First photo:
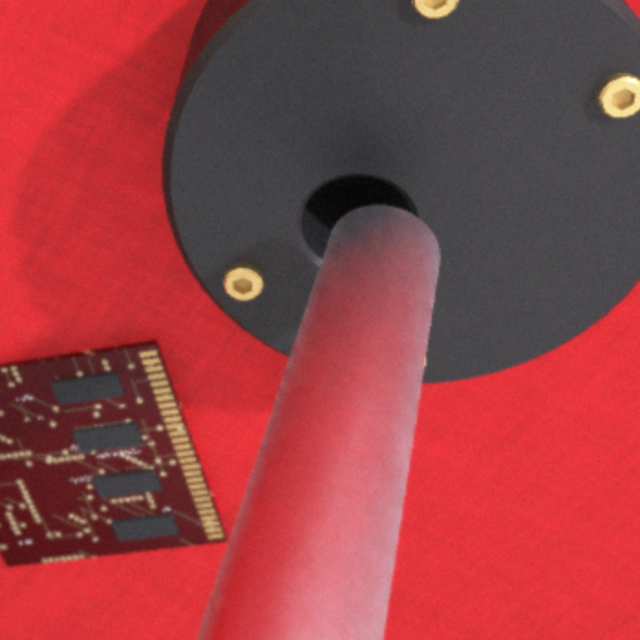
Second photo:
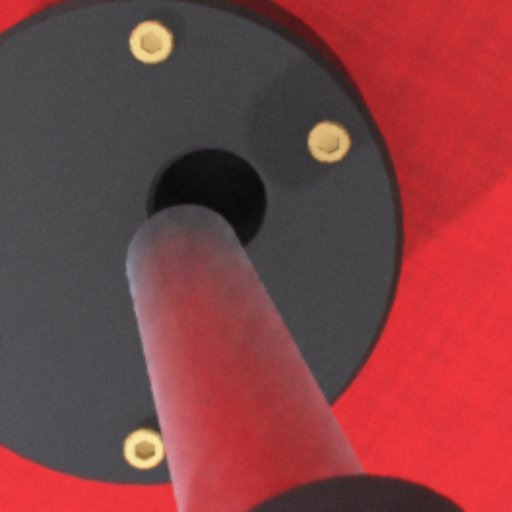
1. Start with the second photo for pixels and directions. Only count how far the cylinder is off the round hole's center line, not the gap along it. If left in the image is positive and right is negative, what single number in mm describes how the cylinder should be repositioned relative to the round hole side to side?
-2.4 mm
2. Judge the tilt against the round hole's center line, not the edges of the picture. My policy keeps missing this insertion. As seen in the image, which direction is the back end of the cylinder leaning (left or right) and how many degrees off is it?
Right, 11 degrees
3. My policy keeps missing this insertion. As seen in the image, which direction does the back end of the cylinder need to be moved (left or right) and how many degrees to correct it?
Left, 11 degrees
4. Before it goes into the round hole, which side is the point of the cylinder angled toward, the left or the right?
It's angled toward the left.
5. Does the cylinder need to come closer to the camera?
Yes.
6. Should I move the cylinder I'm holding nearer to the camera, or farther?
I should move it nearer.
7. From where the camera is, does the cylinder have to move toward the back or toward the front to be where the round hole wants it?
front
